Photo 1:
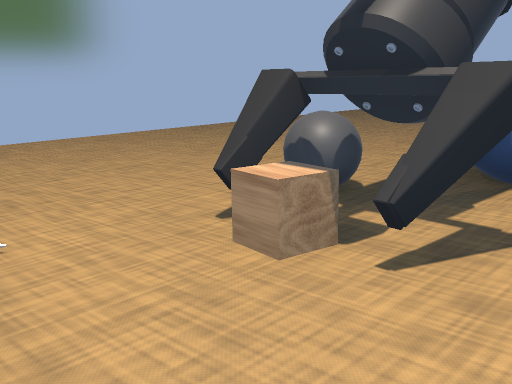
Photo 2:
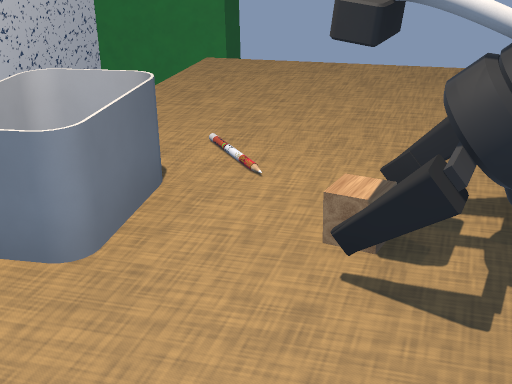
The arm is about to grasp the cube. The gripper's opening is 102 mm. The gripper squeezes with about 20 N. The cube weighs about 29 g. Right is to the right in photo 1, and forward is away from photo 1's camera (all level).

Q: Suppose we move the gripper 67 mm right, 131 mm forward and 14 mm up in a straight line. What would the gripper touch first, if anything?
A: The ball
